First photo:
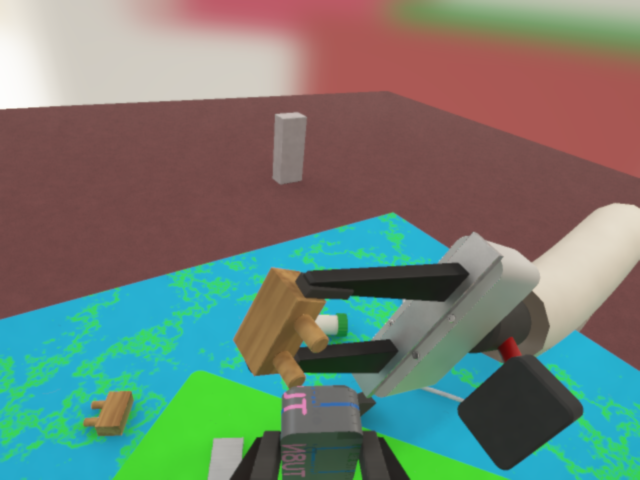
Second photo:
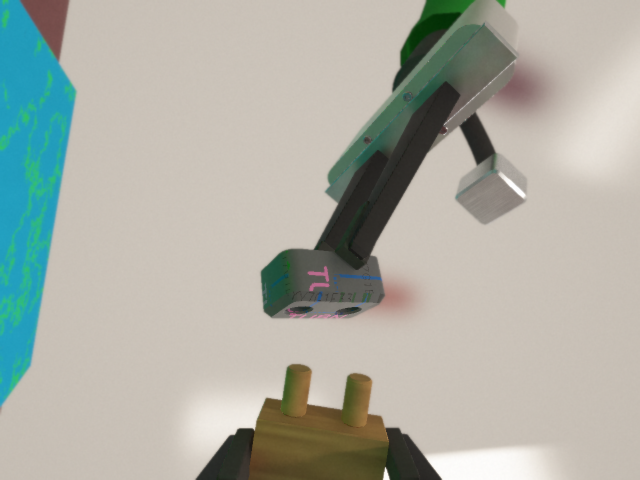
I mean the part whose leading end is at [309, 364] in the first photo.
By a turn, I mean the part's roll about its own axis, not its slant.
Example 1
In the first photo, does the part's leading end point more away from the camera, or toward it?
Toward
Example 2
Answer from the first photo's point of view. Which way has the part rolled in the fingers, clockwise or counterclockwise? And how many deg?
Clockwise, 2°
